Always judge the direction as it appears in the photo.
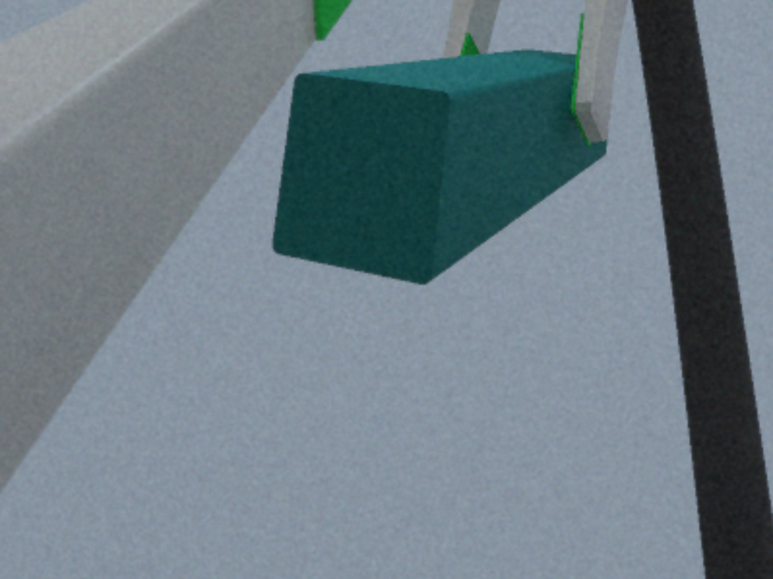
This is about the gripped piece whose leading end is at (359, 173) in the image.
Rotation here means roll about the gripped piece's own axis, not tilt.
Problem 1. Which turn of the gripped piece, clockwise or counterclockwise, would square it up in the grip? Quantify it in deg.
14° counterclockwise
